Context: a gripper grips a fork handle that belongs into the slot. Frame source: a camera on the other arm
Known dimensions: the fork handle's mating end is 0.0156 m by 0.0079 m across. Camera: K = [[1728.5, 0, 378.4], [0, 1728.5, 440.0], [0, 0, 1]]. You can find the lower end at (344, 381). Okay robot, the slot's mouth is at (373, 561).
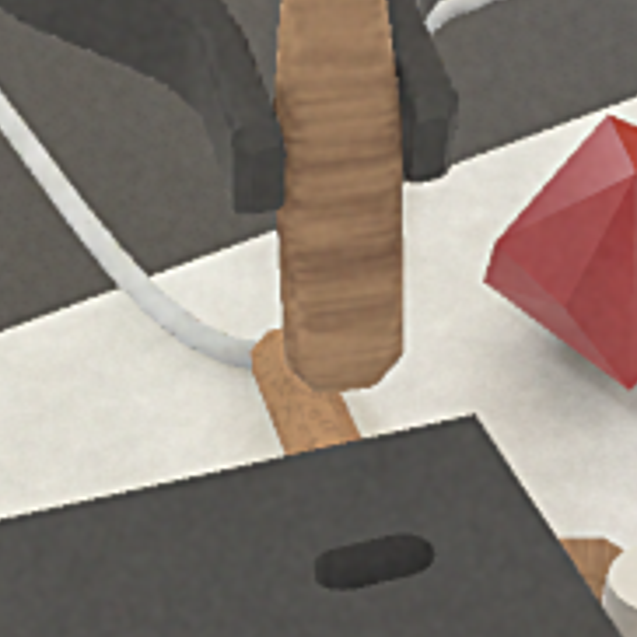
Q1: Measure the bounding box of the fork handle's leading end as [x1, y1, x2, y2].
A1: [309, 369, 380, 393]
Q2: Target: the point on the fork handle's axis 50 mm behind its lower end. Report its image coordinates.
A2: (333, 7)
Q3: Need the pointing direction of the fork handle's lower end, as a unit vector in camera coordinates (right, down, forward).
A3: [0.01, 0.83, 0.56]
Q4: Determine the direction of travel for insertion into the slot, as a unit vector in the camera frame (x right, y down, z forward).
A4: [0.05, 0.82, 0.57]
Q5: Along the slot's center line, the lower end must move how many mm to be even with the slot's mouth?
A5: 25 mm
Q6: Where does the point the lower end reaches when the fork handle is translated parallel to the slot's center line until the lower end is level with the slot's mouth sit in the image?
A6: (357, 535)
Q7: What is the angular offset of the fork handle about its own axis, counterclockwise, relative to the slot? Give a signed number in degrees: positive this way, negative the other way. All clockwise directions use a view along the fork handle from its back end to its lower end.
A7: -3
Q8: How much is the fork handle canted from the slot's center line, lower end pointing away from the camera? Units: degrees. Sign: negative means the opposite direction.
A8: -1
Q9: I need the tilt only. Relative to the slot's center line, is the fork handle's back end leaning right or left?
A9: Right
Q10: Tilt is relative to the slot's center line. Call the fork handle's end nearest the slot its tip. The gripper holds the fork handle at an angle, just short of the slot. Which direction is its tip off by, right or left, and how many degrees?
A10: Left, 2 degrees
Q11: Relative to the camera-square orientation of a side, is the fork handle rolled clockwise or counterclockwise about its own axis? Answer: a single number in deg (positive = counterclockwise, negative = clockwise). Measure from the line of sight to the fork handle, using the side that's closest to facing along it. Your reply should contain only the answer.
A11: 12
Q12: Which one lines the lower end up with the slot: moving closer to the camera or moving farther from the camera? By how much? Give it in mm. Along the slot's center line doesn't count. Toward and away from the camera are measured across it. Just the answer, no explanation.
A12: Closer, 6 mm
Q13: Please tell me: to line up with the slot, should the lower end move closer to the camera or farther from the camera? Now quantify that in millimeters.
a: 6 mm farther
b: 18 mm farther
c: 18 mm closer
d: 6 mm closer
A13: d
